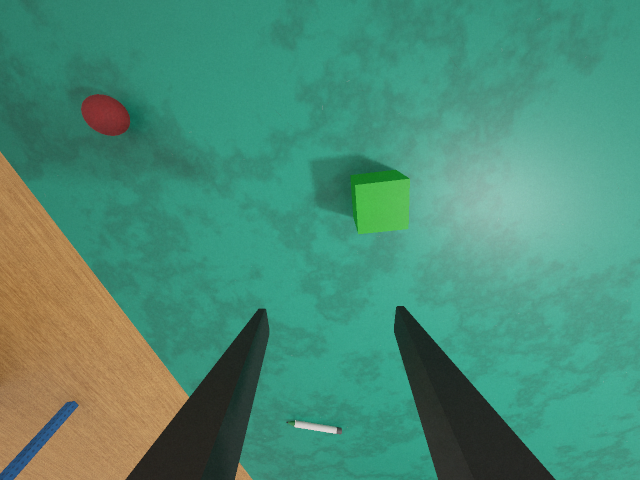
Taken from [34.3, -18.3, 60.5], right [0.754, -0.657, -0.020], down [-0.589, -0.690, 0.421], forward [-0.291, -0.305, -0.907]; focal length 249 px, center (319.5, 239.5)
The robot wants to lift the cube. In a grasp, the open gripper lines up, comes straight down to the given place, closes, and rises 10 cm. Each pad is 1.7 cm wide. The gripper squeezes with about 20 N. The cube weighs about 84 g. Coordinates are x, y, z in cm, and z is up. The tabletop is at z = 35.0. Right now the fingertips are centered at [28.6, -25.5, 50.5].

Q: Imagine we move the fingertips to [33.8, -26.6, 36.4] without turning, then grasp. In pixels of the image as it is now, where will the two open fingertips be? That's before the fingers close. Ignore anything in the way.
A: [342, 198] and [409, 196]

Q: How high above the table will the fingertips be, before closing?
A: 1.4 cm

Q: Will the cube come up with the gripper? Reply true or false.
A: true
